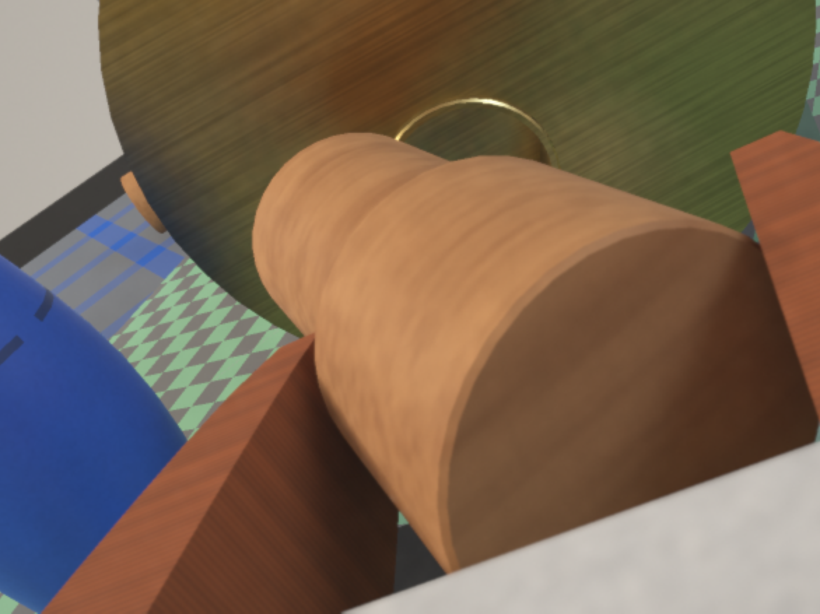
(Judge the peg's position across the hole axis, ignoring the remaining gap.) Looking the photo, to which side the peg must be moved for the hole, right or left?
Right

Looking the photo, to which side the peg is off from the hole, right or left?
Left

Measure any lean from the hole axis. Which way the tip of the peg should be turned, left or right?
It should be turned to the right.

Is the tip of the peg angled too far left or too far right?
Too far left

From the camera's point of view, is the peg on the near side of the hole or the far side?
The near side.

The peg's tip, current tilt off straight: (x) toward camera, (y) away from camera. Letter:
y

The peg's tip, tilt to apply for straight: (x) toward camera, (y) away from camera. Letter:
x
